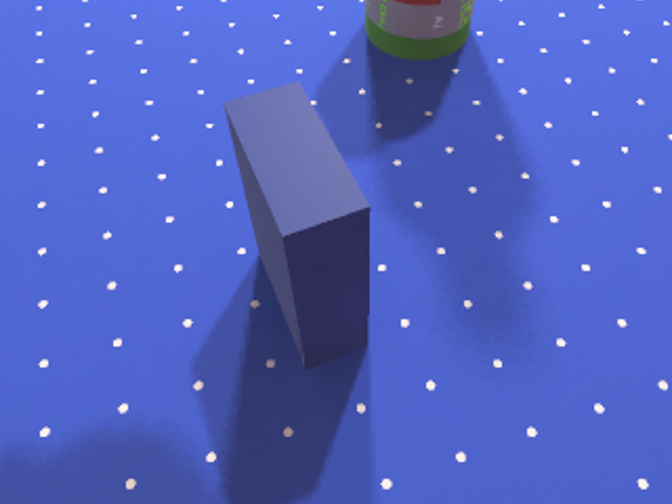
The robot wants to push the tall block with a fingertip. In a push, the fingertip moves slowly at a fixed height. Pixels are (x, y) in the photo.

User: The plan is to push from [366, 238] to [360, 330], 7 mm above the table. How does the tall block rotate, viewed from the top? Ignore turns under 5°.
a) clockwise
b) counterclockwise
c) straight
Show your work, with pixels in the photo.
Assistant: In the photo, it goes mostly down.
The center of mass is at [302, 235]. Projected to the push's height, it's at [309, 287].
The push's line passes right of the center of mass.
Pushing down, right of the center of mass, turns it clockwise.
Answer: a
